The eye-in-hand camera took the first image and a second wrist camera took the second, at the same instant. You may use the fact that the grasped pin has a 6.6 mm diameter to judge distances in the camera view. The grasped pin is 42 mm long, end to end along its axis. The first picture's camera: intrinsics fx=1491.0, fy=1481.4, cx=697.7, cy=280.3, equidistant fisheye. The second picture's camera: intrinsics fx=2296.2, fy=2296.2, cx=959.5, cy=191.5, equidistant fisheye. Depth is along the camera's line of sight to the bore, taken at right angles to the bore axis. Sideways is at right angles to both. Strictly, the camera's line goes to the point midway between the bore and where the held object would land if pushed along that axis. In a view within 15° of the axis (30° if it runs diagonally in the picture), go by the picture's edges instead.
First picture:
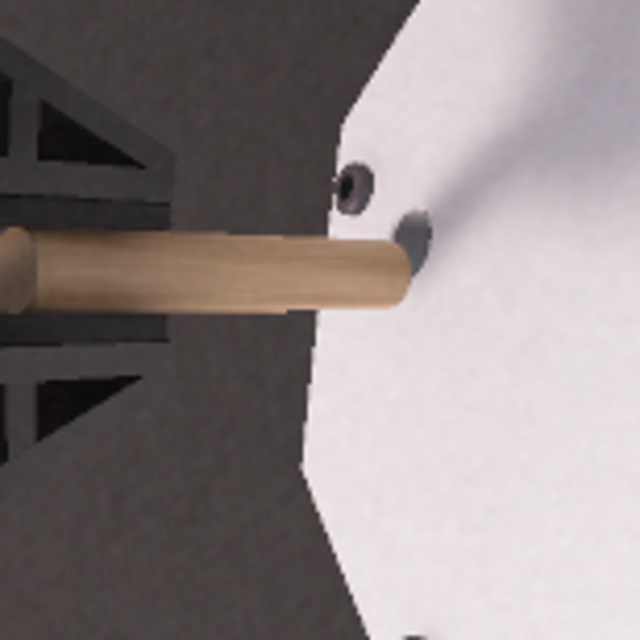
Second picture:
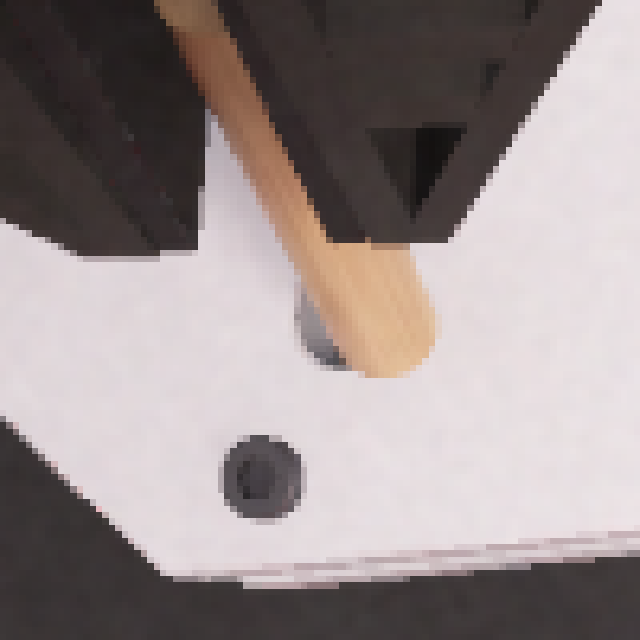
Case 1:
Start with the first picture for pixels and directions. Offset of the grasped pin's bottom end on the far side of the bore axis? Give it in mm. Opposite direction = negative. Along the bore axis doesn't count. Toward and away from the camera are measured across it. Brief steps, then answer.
The first picture: tip at [385, 274], bore at [408, 242]
The second picture: tip at [386, 329], bore at [343, 313]
Let g be the gap along the axis, d the offset away from the first picture's camera, and s the offset downward in the first picture
s ≈ 3.4 mm
In the first picture it looks 1.5 mm out along the axis: 0.83 g + 0.55 d - 0.01 s = 1.5
In the second picture it looks -0.1 mm across the axis (down is positive): 0.94 d - 0.33 s = -0.1
Solving: g = 1.1 mm, d = 1.1 mm
Answer: +1.1

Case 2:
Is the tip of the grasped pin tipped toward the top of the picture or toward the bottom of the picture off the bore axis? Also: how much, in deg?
7 degrees up

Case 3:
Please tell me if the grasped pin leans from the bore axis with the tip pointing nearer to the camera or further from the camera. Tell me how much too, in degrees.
15 degrees further
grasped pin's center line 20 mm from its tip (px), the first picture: [229, 272]
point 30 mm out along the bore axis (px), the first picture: [124, 180]
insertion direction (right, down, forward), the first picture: [0.69, 0.16, 0.70]
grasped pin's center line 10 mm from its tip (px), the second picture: [354, 263]
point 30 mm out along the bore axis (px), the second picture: [138, 223]
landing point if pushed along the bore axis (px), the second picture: [392, 332]
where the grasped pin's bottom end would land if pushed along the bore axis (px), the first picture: [395, 276]
